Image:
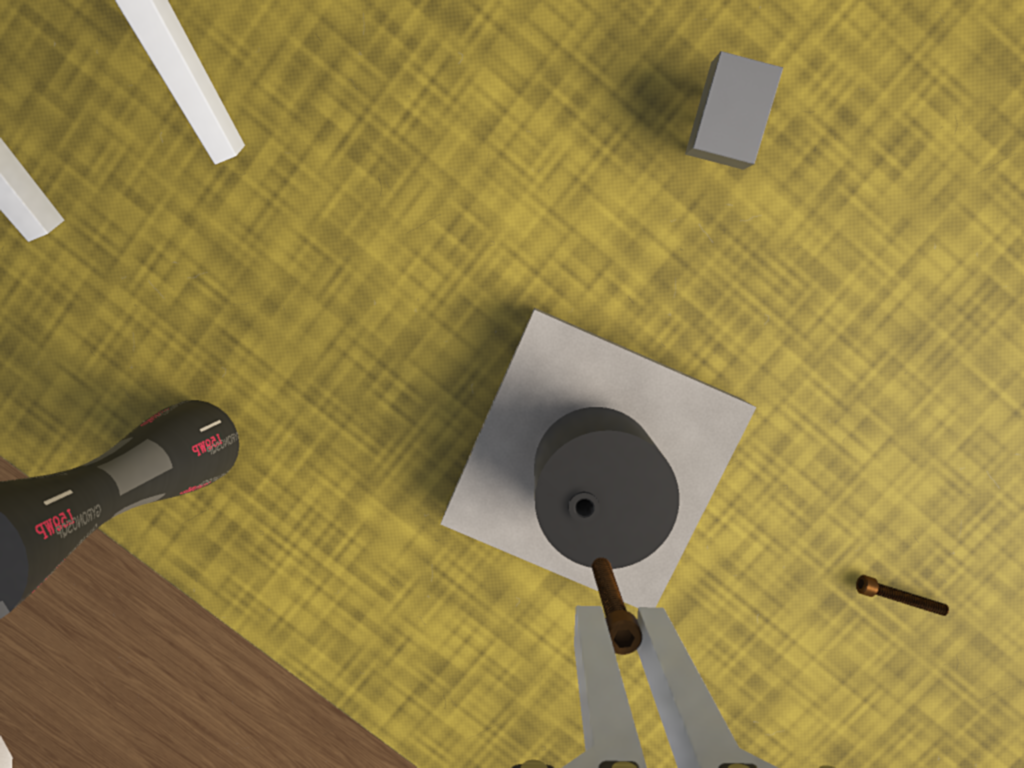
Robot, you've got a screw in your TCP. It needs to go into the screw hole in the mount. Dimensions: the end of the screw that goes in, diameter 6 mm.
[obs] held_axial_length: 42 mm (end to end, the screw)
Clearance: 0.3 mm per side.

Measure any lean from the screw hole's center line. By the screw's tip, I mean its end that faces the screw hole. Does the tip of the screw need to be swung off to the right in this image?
Yes.
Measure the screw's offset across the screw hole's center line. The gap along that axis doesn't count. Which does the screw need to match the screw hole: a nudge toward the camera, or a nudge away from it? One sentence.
It needs a nudge toward the camera.
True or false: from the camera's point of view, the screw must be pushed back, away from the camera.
False
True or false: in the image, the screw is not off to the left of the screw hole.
True
